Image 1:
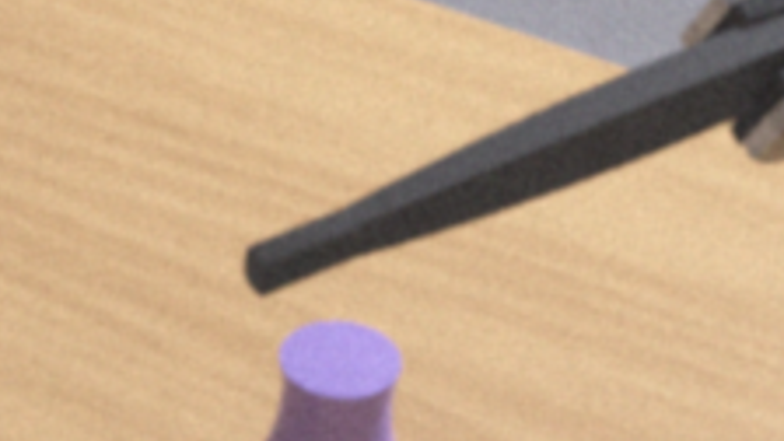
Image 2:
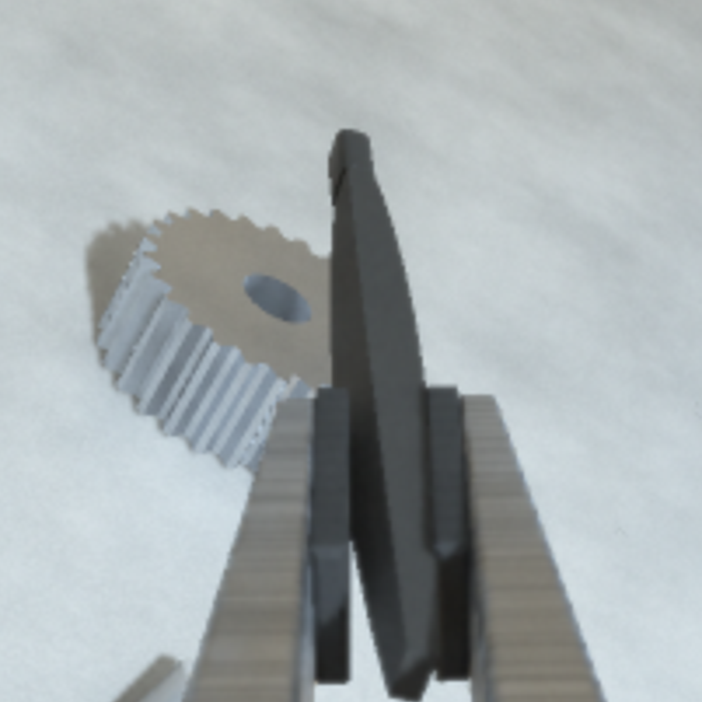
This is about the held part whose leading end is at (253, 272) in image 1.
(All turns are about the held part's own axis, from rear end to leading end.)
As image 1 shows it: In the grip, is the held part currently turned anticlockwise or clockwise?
Anticlockwise
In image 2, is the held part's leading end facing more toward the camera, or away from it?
Away
